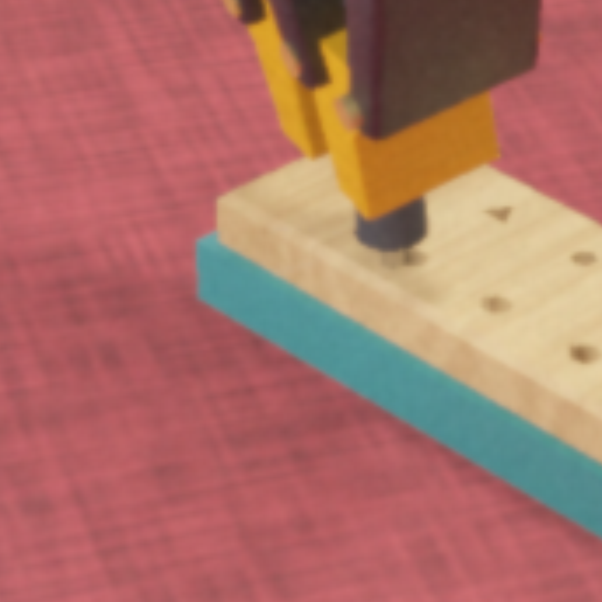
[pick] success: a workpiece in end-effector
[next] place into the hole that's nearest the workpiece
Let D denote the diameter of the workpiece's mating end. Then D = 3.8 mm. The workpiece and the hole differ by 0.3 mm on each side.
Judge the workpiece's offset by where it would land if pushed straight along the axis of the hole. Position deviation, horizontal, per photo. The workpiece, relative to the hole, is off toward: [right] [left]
Left
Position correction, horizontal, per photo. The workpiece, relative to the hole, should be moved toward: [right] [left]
Right
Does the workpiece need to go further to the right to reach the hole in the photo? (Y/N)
Y
